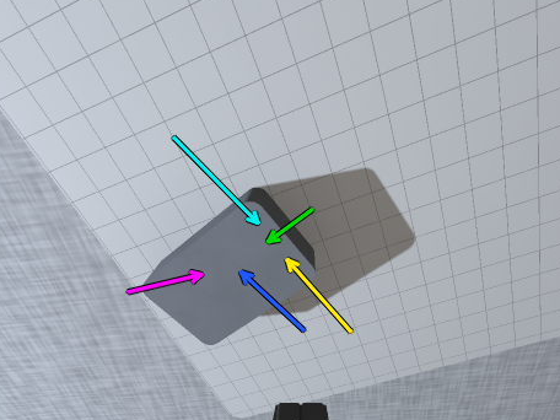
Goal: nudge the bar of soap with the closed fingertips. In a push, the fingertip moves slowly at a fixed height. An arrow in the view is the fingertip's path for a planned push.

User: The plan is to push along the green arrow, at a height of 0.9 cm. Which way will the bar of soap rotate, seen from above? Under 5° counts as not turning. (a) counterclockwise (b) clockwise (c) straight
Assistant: c
